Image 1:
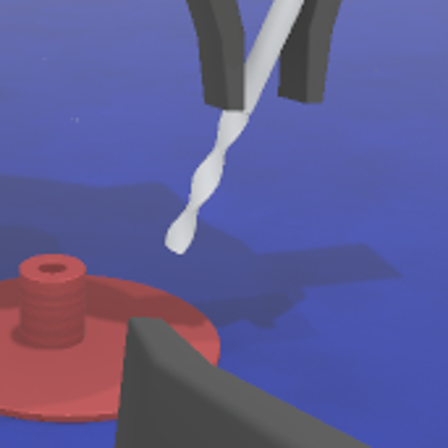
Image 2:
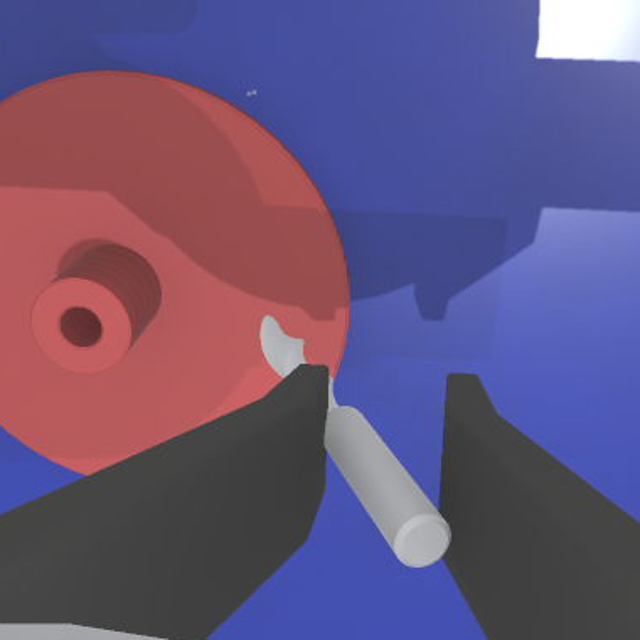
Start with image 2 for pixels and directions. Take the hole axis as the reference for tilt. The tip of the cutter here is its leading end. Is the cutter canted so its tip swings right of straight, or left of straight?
Left
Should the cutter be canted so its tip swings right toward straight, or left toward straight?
Right
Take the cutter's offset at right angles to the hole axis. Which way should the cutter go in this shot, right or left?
It should go left.
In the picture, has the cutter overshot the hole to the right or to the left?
It has overshot to the right.
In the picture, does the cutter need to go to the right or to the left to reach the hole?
It needs to go to the left.
